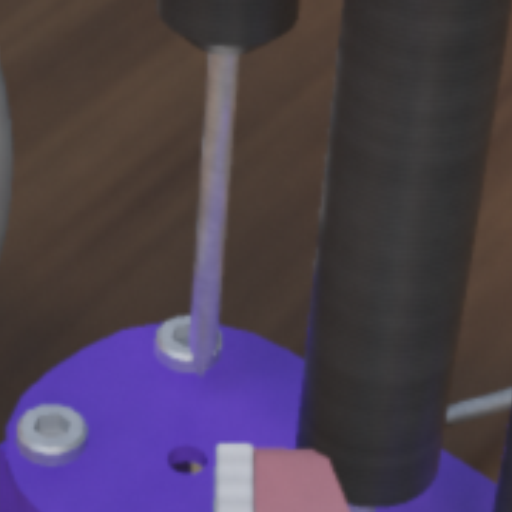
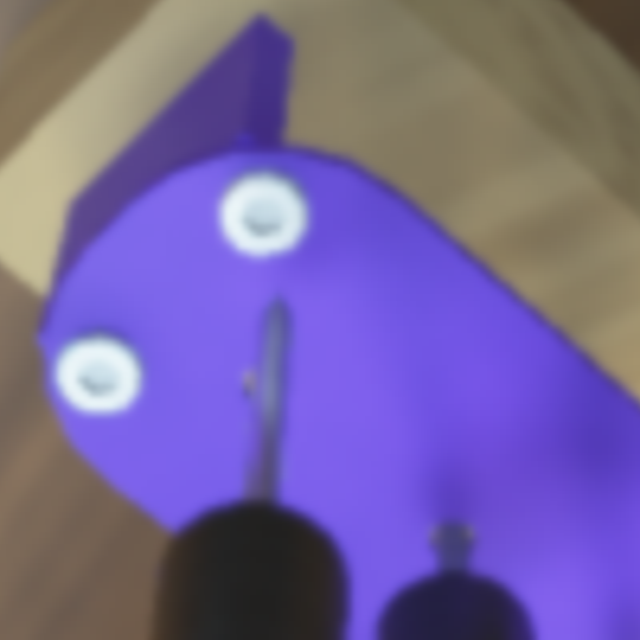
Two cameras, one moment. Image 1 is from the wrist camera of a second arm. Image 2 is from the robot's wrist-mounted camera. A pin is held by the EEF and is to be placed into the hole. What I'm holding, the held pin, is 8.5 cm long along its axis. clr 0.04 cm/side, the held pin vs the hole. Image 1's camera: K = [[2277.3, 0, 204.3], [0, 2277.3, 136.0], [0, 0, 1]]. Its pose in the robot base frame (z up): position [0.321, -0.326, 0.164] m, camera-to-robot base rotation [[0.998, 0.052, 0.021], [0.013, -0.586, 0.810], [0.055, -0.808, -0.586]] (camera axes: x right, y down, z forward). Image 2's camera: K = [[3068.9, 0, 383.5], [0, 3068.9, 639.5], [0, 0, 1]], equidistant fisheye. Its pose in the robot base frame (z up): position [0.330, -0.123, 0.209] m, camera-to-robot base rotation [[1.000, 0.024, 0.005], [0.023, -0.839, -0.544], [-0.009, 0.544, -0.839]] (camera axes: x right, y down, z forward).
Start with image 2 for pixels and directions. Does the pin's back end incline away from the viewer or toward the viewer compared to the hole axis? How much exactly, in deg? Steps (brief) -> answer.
If it were straight, the pin would be seen about 27° from end-on
It's seen about 26° from end-on
Its back end leans 27 - 26 = 1° toward the viewer, so its tip points away from the viewer
=> Toward, 1°
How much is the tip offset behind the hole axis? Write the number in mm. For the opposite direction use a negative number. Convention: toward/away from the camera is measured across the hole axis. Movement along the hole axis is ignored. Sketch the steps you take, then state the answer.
Image 2: tip at (278, 294), hole at (266, 386)
Image 1: tip at (200, 375), hole at (187, 459)
Let g be the gap along the axis, d the offset away from image 2's camera, and s the offset to the right in image 2
s ≈ 0.3 mm
In image 2 it looks -5.3 mm out along the axis: 0.47 g + 0.88 d = -5.3
In image 1 it looks 6.1 mm out along the axis: 0.72 g - 0.69 d - 0.03 s = 6.1
Solving: g = 1.8 mm, d = -7.0 mm
=> -7.0
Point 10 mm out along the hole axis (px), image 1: (194, 353)
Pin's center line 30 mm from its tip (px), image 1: (225, 30)
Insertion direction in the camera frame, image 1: [-0.05, 0.81, 0.59]
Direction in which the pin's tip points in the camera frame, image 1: [-0.06, 0.81, 0.58]
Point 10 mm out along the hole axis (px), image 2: (258, 471)
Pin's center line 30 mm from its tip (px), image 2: (255, 564)
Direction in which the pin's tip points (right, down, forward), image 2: [0.01, -0.53, 0.85]
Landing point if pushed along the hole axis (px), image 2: (279, 280)
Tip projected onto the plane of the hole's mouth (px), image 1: (199, 394)
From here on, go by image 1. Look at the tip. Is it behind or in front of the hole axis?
Behind
